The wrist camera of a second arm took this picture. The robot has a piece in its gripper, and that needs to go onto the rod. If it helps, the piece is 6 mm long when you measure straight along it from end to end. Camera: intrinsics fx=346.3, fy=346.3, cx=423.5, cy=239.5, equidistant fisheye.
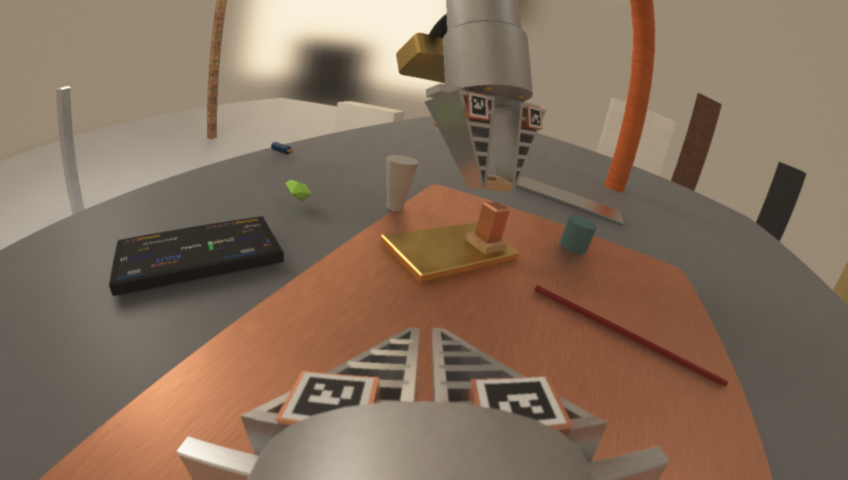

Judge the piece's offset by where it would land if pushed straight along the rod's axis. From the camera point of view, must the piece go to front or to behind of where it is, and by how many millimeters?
To front, 16.4 mm

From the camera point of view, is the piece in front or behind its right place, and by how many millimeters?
Behind, 16.4 mm

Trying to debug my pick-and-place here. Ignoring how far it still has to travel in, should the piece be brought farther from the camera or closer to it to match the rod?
Closer

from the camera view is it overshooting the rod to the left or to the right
to the left

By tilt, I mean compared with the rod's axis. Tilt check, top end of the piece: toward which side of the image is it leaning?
Left

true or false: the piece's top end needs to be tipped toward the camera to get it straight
true
